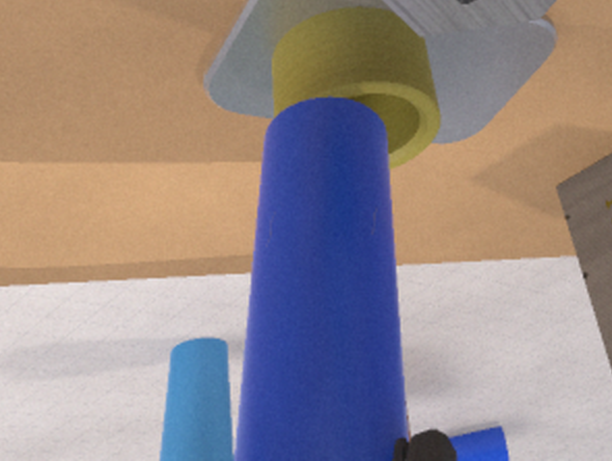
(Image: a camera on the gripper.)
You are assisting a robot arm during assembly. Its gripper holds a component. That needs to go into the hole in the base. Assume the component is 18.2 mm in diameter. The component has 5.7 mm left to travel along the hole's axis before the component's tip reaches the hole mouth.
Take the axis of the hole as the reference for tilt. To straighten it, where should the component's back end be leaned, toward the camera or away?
It should be leaned away from the camera.
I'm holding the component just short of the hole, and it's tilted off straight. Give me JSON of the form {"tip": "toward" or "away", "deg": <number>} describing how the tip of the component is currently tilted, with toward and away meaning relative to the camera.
{"tip": "away", "deg": 11}
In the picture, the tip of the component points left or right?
right
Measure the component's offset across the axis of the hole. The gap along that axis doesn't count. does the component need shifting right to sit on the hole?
yes
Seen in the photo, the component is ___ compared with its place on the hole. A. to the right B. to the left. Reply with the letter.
B
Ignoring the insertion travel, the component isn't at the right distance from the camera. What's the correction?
Move it farther from the camera.
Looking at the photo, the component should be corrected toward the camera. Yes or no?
No
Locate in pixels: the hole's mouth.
(360, 134)
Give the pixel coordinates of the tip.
(326, 141)
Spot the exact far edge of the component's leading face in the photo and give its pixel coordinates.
(330, 181)
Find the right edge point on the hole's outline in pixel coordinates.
(421, 125)
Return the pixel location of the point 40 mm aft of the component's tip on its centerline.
(323, 405)
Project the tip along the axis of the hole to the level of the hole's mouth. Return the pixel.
(323, 110)
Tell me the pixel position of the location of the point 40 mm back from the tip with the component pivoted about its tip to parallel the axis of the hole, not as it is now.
(353, 427)
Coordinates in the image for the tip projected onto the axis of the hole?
(364, 164)
